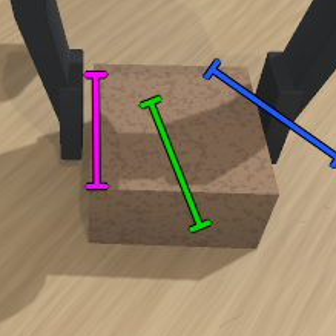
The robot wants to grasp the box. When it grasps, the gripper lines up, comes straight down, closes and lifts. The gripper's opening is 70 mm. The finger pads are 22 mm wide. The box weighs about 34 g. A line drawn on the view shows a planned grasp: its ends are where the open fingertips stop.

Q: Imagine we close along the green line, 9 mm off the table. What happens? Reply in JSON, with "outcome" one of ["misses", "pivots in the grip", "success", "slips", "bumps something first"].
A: {"outcome": "bumps something first"}
